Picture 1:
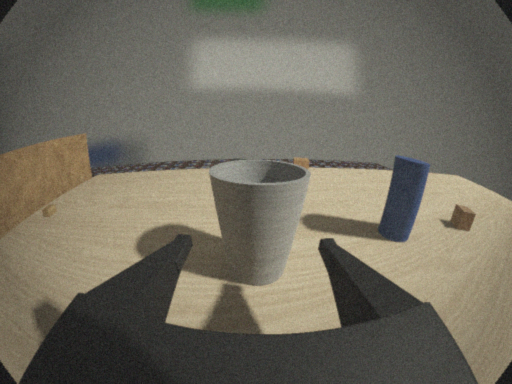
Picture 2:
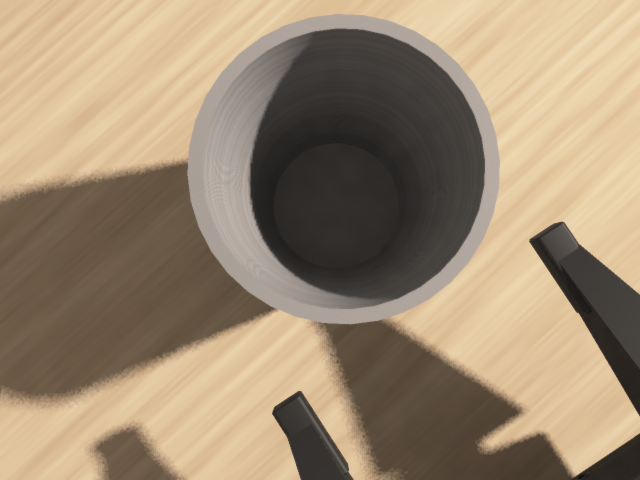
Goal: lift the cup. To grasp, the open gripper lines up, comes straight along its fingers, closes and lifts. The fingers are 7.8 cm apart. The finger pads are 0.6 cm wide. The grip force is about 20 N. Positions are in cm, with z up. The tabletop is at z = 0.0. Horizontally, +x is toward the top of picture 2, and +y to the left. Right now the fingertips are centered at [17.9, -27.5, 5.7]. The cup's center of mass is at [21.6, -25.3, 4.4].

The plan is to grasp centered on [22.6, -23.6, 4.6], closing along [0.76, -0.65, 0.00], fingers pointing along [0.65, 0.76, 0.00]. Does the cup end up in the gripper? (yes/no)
yes
